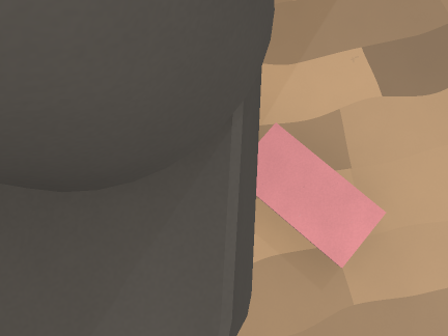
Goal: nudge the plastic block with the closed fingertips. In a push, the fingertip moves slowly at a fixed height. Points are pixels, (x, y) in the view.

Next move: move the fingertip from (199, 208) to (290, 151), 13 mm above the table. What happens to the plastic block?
It slides, and turns clockwise by about 45° (seen from above).
